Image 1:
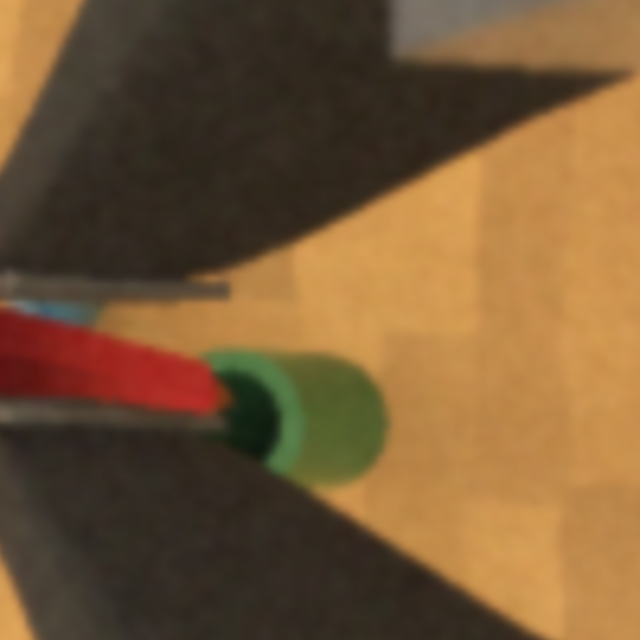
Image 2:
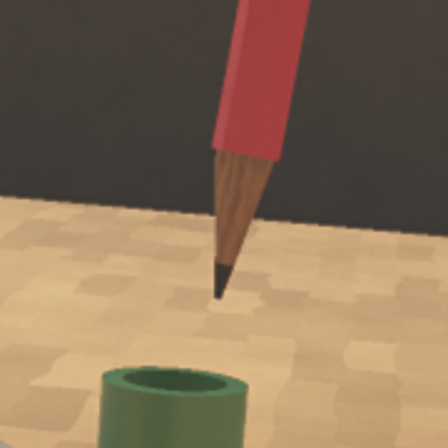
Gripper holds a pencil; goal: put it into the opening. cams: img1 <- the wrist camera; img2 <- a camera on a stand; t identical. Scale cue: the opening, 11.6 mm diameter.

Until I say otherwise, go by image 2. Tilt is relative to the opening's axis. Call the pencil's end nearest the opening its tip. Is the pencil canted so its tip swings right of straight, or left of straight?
Left
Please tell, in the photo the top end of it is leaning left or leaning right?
right
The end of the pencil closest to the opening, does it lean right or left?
It leans left.
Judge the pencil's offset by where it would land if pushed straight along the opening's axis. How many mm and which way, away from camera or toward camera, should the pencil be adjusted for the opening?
2 mm toward the camera.
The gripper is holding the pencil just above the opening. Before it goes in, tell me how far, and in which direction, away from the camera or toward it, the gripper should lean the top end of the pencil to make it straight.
4 degrees, toward the camera
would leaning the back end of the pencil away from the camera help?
no
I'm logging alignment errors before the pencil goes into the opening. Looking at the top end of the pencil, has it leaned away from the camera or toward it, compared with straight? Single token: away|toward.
away
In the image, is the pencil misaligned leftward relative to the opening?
No
